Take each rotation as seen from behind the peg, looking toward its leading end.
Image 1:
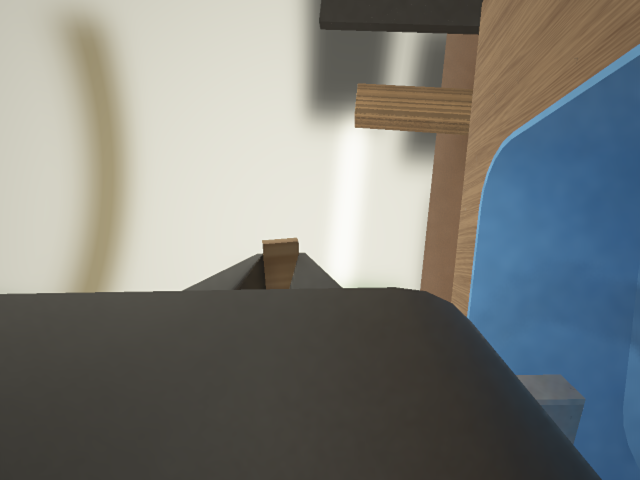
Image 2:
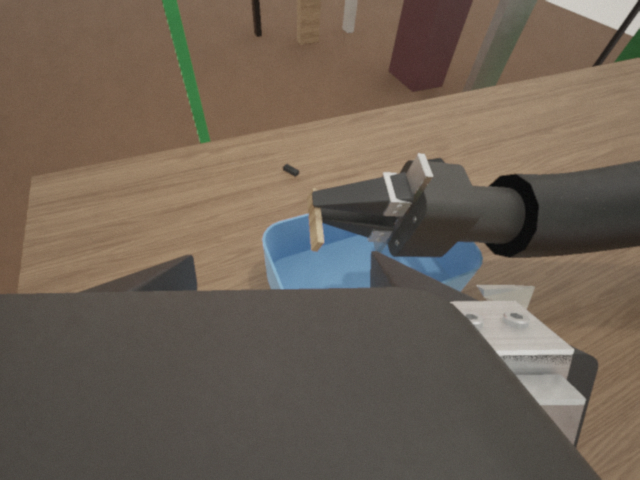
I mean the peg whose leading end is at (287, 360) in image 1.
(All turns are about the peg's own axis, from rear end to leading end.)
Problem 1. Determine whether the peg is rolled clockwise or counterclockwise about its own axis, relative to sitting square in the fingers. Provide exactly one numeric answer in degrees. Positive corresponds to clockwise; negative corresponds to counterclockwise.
-12
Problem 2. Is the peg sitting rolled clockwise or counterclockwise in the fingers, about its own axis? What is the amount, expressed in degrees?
counterclockwise, 12°
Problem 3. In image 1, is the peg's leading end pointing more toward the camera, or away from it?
away
